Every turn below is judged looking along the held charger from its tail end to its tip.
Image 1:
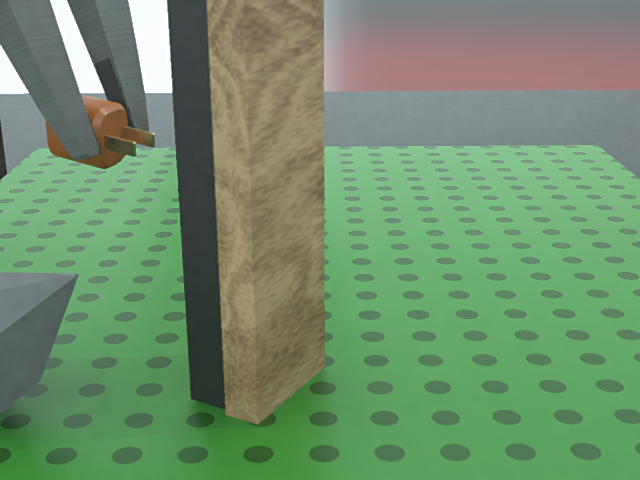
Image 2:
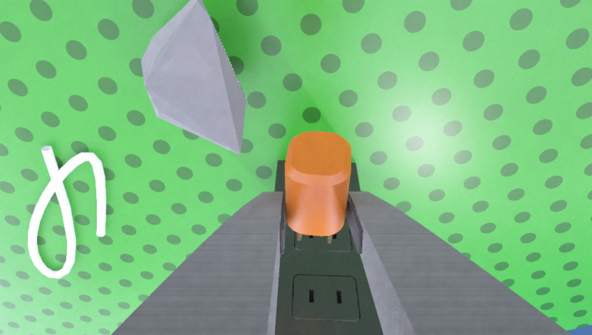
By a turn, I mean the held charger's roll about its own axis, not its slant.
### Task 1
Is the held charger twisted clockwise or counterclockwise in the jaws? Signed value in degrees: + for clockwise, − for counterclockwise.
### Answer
7
